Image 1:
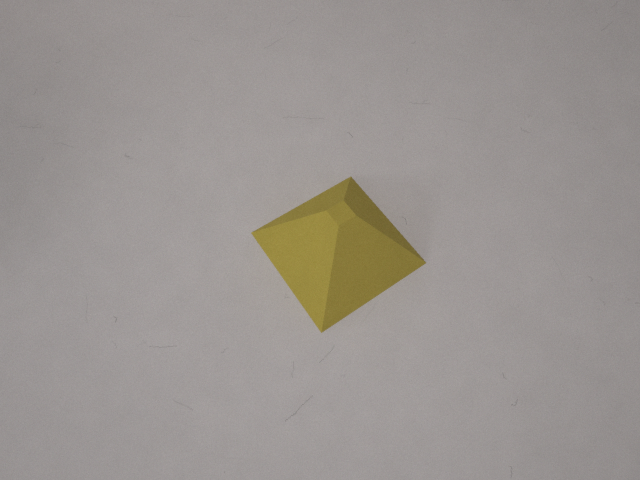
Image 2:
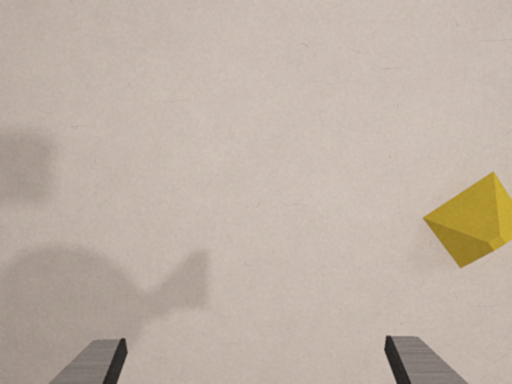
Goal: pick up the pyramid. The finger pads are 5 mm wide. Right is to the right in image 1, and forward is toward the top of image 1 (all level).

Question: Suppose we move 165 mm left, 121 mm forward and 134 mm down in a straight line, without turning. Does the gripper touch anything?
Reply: No.
